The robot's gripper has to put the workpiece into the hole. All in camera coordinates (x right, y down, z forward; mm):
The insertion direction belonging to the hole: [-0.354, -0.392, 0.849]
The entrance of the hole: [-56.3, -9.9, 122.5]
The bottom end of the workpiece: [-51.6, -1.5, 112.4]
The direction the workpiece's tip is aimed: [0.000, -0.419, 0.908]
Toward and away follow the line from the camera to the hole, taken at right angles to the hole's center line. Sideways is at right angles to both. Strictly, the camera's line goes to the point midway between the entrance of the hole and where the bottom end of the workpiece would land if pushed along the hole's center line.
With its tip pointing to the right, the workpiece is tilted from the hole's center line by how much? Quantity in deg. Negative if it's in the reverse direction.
+20
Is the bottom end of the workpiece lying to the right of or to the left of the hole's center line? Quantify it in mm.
Right, 0.8 mm
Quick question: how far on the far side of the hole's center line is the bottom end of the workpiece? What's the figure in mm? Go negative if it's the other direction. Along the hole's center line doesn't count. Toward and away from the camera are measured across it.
+3.3
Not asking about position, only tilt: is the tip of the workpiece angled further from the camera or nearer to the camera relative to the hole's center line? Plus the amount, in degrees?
Nearer, 6°
